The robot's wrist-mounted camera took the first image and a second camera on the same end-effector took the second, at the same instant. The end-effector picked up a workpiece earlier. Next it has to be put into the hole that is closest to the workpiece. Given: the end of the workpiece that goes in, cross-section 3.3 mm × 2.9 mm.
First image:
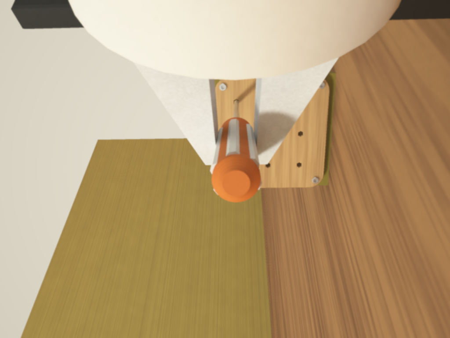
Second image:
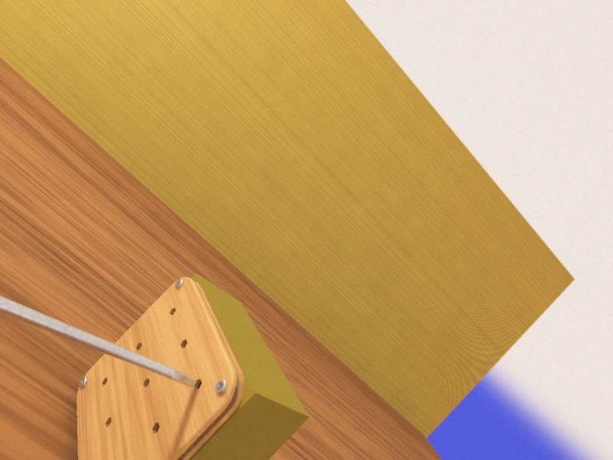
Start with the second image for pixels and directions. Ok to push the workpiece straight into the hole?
Yes. It's lined up and straight, so slide it straight in.
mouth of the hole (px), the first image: (236, 102)
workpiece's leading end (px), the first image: (236, 102)
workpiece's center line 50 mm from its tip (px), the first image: (236, 118)
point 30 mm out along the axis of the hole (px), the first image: (236, 110)
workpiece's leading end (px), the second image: (193, 382)
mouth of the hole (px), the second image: (197, 384)
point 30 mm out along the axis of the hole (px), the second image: (123, 354)
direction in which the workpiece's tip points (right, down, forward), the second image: [0.54, 0.55, 0.64]
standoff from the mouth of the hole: 1.8 mm
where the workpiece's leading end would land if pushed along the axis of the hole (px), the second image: (197, 384)
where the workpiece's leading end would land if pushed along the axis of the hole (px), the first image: (236, 102)
